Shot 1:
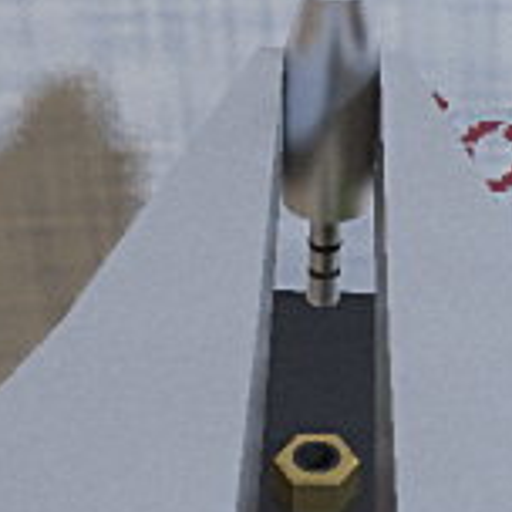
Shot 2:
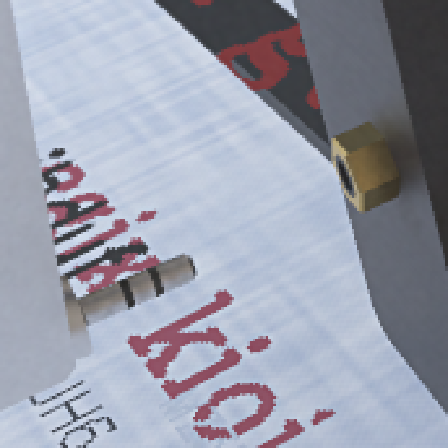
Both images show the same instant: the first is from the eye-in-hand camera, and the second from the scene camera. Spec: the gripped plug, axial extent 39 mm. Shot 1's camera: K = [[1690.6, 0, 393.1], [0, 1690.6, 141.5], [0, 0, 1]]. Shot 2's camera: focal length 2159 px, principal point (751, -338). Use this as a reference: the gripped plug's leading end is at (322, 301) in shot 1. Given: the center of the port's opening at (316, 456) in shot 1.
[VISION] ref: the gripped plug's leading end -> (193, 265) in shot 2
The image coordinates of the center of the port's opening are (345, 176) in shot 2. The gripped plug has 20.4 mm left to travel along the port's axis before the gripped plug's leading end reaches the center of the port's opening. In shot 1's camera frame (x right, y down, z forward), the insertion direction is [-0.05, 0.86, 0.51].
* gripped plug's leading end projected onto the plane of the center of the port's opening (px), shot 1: (317, 441)
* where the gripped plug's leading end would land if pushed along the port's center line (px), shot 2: (349, 194)
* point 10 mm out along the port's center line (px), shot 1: (319, 389)
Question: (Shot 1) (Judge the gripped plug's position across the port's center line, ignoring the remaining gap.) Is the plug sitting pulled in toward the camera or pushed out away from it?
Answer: Pushed out away from the camera, 3 mm.
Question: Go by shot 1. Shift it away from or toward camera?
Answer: Toward
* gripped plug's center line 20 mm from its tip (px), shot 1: (328, 149)
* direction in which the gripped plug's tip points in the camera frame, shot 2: [0.85, -0.28, 0.45]
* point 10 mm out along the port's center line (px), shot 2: (269, 210)
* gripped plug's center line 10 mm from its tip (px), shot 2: (111, 300)
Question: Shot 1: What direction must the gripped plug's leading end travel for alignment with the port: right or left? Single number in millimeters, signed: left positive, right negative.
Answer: 0
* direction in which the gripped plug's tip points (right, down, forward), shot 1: [-0.06, 0.85, 0.53]
